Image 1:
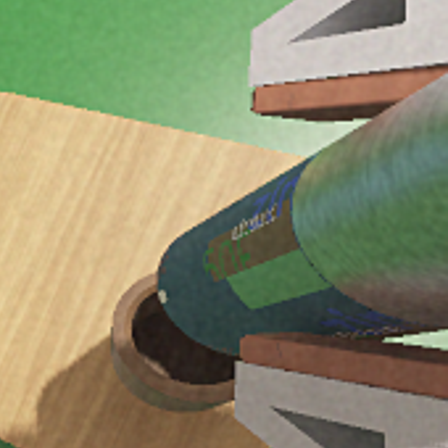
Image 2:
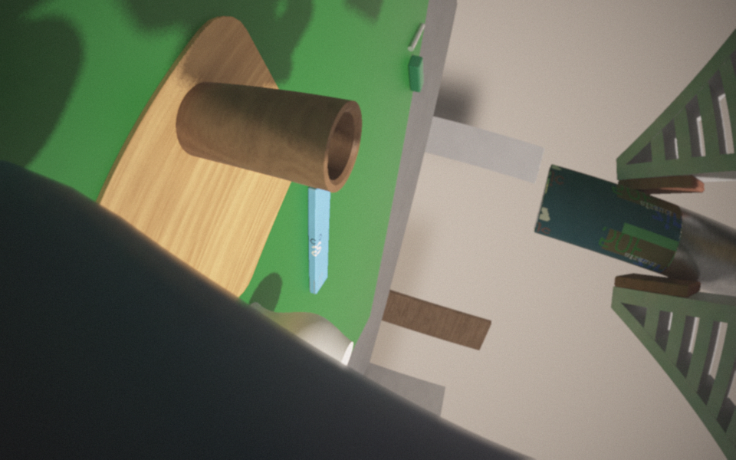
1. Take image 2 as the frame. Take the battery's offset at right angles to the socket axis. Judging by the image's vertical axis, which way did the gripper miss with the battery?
Up
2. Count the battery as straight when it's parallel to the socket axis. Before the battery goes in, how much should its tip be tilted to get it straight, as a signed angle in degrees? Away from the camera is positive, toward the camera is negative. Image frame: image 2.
-13°
